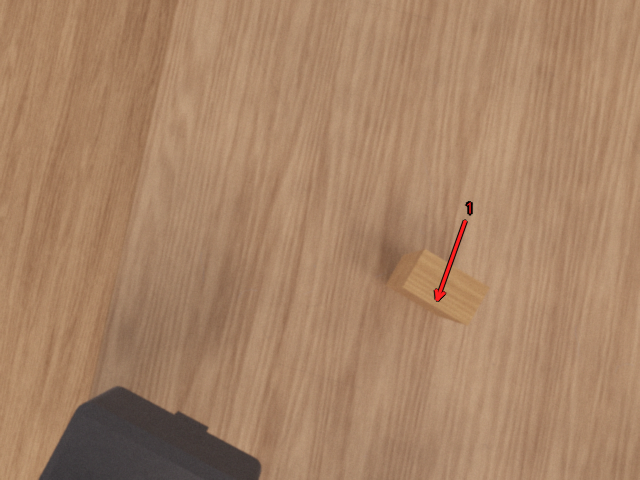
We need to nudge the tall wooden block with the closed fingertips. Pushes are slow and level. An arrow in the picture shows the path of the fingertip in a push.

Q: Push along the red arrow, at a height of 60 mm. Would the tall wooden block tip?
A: Yes
